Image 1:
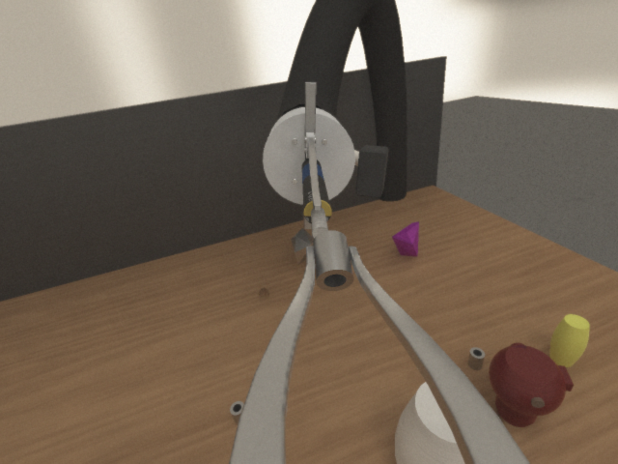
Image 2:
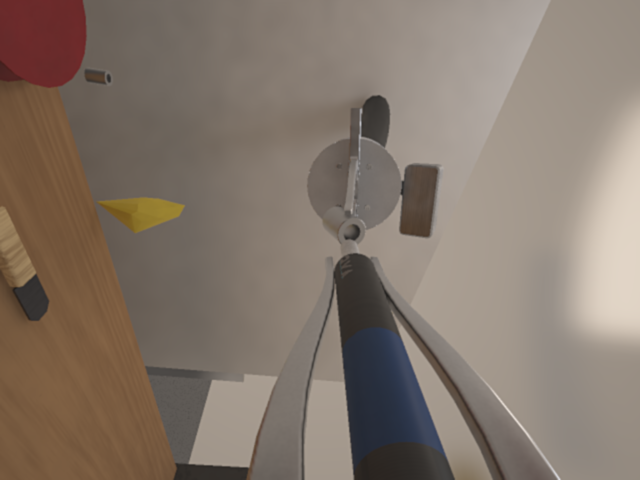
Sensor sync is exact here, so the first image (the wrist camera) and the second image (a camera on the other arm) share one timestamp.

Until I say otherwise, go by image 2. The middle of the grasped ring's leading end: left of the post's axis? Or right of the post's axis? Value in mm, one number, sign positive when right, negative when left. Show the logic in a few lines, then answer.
Leading end at (352, 232), post at (348, 247)
Gap along the axis ≈ 11.6 mm
Pushed straight on, it lands at (354, 241)
Its miss has a component of 6.9 px right
Scale that way ≈ 2.24 px/mm
Offset = 6.9 / 2.24 = 3.1 mm
Final answer: 3.1
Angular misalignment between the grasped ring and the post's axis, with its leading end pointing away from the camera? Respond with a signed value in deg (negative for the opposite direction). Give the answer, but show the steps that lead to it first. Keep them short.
Leading end at (352, 232)
20 mm back along its center line: (336, 220)
If it were straight, that would be at (348, 221)
The difference has a component of 4.4 px closer to the camera
At about 1.79 px/mm, that's 4.4 / 1.79 = 2.5 mm
Its tail end leans asin(2.5 / 20) = 7° that way, so its leading end points farther from the camera
Final answer: 7
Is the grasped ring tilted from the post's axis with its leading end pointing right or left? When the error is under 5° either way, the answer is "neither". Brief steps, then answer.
Leading end at (352, 232)
20 mm back along its center line: (336, 220)
If it were straight, that would be at (348, 221)
The difference has a component of 12.0 px left
At about 1.87 px/mm, that's 12.0 / 1.87 = 6.4 mm
Its tail end leans asin(6.4 / 20) = 19° that way, so its leading end points right
Final answer: right
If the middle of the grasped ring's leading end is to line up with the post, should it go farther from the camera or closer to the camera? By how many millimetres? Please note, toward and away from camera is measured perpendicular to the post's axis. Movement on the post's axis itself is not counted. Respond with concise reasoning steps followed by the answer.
Image 2: leading end at (352, 232), post at (348, 247)
Image 1: leading end at (329, 241), post at (320, 234)
Let g be the gap along the axis, d the offset away from image 2's camera, and s the offset to the right in image 2
s ≈ 3.1 mm
In image 2 it looks 6.5 mm out along the axis: 0.37 g - 0.93 d + 0.03 s = 6.5
In image 1 it looks 3.4 mm across the axis (right is positive): -0.91 d + 0.42 s = 3.4
Solving: g = 11.5 mm, d = -2.3 mm
Final answer: farther, 2.3 mm
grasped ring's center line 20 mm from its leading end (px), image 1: (334, 279)
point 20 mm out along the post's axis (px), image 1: (323, 256)
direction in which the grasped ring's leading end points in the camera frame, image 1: [-0.06, -0.73, 0.68]
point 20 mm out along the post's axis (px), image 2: (345, 233)
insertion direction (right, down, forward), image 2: [0.00, 0.34, -0.94]
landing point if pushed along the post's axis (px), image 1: (327, 229)
